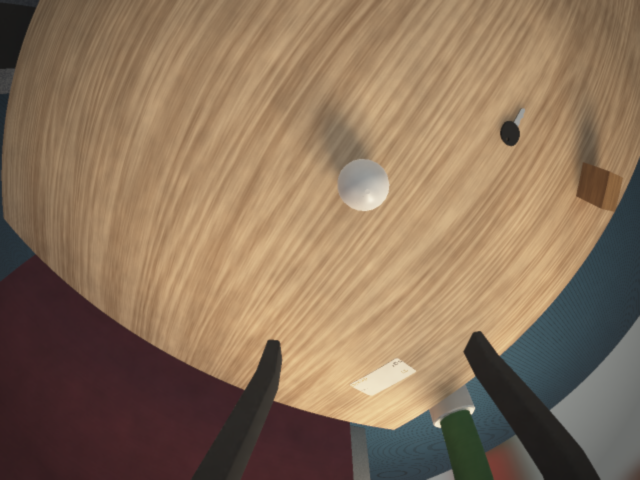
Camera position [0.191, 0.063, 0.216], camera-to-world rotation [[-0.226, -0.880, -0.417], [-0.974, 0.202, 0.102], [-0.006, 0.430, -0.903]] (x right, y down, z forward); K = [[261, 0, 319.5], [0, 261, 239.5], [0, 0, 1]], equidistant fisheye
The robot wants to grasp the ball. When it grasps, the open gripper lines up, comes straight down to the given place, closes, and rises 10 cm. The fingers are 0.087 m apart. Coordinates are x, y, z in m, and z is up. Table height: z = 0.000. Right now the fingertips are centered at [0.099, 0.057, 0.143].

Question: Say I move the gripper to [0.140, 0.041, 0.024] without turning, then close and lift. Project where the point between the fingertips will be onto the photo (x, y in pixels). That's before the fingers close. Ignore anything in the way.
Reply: [364, 184]

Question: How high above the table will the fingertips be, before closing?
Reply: 0.024 m

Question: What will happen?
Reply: It's held firmly, and lifts cleanly.

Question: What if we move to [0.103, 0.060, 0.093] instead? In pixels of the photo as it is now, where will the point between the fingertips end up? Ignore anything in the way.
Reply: [360, 281]

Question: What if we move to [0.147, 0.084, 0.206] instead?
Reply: [254, 472]

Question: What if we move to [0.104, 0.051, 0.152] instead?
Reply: [399, 355]

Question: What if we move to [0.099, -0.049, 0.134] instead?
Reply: [555, 281]

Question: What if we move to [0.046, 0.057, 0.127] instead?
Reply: [383, 383]

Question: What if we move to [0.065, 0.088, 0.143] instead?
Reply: [328, 398]

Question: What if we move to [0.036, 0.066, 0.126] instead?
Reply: [369, 392]

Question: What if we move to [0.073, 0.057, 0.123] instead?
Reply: [379, 352]
